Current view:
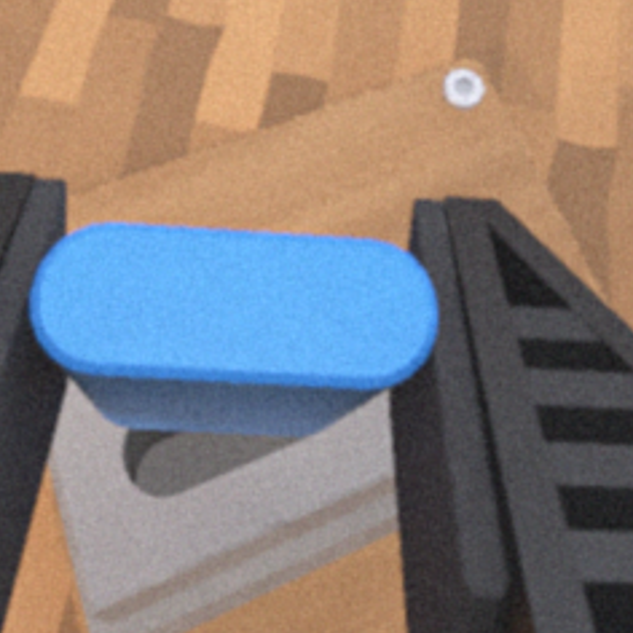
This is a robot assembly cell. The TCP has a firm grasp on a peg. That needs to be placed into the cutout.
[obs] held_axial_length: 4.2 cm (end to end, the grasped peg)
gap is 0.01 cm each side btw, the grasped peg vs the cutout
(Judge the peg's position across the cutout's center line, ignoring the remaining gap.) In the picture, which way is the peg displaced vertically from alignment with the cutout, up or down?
Up
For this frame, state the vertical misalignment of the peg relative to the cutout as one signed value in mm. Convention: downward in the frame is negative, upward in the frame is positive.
+1 mm
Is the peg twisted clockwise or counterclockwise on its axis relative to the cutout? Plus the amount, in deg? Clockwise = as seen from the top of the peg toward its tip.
24° clockwise
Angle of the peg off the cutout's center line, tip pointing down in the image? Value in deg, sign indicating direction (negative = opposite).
-6
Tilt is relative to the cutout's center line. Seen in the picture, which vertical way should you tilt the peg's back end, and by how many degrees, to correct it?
Up, 6°
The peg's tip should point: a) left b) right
b
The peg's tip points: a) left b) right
a
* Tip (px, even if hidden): (219, 383)
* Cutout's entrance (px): (238, 417)
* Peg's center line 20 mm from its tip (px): (226, 353)
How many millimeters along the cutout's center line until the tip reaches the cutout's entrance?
Unclear when looking along the axis: roughly 9 to 21 mm. A look from the side would help.
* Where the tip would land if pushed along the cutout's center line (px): (220, 409)
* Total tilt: 7°
